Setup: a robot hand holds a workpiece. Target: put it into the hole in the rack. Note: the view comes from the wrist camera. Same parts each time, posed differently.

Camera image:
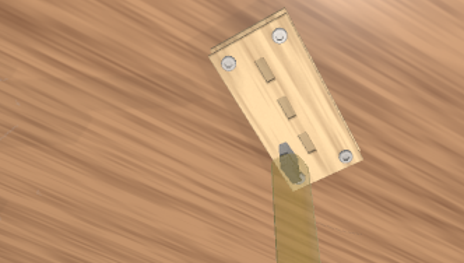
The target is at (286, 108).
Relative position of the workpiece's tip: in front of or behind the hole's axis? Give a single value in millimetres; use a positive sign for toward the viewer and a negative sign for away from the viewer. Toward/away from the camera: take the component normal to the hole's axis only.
-4.2
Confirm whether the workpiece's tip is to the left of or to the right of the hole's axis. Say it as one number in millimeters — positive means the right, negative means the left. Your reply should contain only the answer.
-1.1

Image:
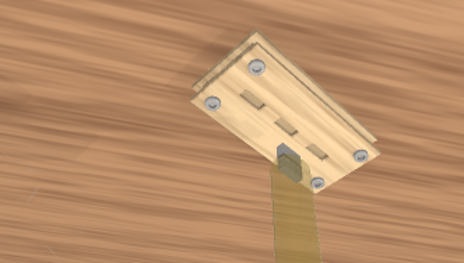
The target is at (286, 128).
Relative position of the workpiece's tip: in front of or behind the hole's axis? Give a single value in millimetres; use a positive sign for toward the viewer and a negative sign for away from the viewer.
0.0
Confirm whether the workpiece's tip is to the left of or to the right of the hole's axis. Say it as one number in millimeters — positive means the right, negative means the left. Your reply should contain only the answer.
0.0

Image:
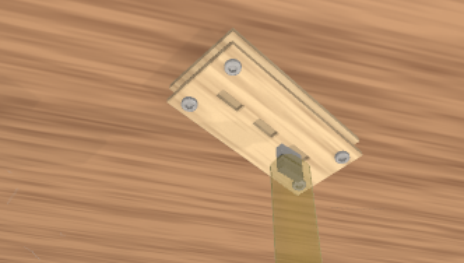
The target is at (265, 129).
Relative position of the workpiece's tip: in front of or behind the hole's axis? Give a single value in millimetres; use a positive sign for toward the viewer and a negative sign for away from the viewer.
-2.5
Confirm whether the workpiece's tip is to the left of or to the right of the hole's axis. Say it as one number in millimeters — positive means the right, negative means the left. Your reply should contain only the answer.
+7.4

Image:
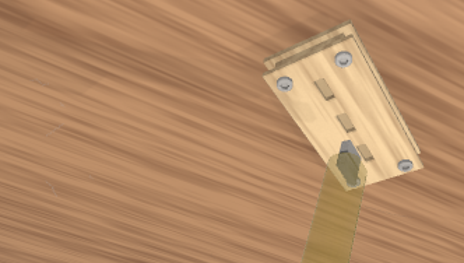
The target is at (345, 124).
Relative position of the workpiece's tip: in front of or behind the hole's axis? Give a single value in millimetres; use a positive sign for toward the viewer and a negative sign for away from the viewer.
+1.7
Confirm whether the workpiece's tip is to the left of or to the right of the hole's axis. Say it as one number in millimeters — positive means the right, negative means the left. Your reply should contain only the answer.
+1.2

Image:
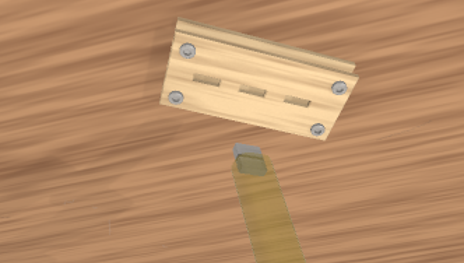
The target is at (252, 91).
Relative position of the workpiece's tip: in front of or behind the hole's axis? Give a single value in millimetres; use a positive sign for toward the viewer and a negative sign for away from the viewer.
-3.6
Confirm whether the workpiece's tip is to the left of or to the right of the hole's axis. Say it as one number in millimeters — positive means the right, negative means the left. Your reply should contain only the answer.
-2.6
